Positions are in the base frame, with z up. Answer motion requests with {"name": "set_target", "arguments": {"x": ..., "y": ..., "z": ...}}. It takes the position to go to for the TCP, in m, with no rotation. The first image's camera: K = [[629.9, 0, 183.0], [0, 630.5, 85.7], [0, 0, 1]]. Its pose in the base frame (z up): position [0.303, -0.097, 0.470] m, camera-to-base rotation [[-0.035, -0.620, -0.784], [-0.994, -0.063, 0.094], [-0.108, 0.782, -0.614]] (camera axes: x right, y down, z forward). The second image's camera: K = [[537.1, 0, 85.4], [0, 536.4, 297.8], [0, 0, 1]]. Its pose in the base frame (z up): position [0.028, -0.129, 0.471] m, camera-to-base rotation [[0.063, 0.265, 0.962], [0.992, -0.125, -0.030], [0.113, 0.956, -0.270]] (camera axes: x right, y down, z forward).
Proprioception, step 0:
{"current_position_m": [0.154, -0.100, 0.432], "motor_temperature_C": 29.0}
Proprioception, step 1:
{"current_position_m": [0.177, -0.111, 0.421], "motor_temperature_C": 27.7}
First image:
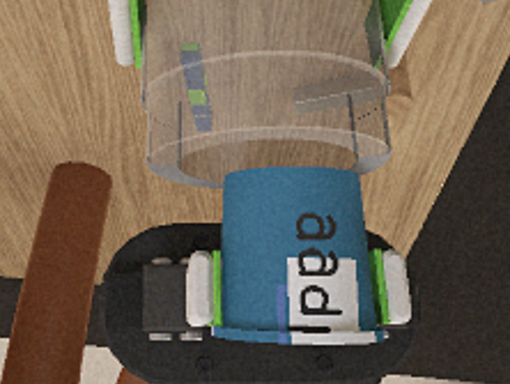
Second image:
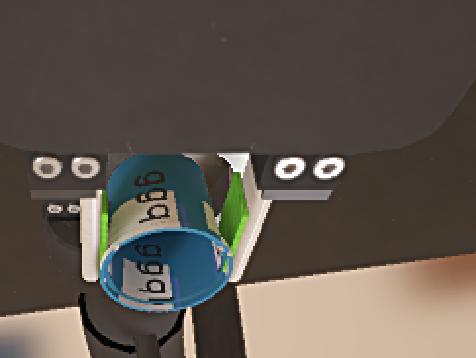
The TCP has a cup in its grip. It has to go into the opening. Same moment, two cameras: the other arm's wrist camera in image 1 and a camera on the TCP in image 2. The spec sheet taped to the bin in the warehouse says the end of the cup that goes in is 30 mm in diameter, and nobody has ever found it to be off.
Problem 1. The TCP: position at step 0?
[0.154, -0.100, 0.432]
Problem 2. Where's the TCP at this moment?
[0.177, -0.111, 0.421]
